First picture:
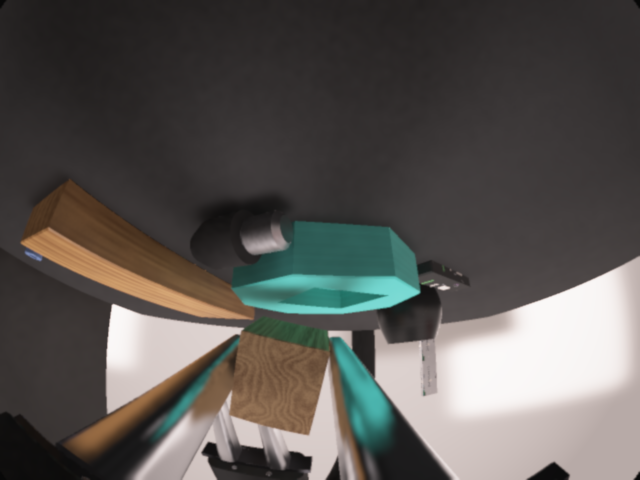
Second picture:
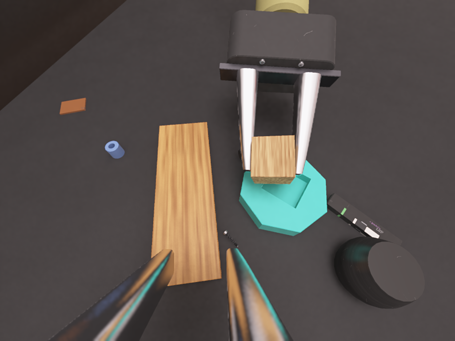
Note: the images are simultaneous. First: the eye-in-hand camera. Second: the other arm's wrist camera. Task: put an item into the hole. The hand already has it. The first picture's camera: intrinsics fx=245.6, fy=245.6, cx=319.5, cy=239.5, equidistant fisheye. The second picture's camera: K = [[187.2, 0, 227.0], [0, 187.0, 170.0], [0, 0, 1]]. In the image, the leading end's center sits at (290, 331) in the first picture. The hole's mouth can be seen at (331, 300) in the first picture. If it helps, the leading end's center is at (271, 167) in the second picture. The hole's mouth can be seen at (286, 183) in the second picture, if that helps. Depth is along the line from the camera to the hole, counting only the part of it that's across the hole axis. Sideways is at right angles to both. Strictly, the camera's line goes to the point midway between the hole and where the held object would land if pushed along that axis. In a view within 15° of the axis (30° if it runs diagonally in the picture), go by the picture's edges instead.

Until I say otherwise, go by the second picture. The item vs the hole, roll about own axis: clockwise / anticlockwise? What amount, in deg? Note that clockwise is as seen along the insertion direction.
30 deg anticlockwise
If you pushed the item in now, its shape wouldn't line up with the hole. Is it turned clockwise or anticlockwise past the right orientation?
It's turned anticlockwise past it.
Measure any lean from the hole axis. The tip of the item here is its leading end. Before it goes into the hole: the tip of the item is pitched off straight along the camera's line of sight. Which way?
Away from the lens
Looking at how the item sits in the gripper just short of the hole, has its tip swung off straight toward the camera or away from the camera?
Its tip has swung 21° away from the camera.
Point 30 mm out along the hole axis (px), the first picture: (332, 363)
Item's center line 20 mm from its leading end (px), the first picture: (282, 372)
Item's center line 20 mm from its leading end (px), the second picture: (272, 162)
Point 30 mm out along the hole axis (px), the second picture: (296, 169)
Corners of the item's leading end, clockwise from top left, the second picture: (255, 151), (288, 151), (289, 183), (255, 183)
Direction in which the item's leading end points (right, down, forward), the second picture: [0.22, 0.21, 0.95]
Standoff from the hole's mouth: 15 mm
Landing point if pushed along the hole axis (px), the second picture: (268, 174)
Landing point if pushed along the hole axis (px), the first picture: (291, 296)
